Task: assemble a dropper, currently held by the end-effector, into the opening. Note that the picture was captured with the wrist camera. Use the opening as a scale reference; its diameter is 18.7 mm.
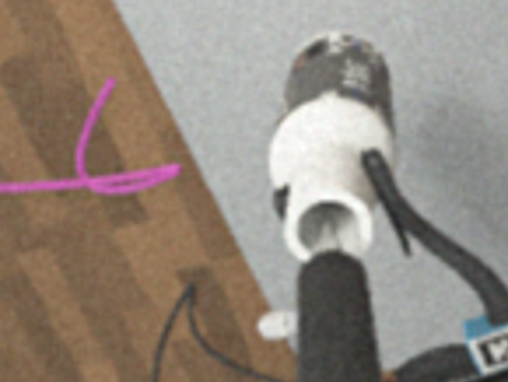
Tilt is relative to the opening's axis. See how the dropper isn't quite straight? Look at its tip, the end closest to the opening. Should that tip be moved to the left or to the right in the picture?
Right
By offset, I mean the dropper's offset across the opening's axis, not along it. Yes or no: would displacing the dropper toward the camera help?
No
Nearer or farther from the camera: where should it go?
farther
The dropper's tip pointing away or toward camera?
away
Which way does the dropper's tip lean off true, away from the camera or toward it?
Away
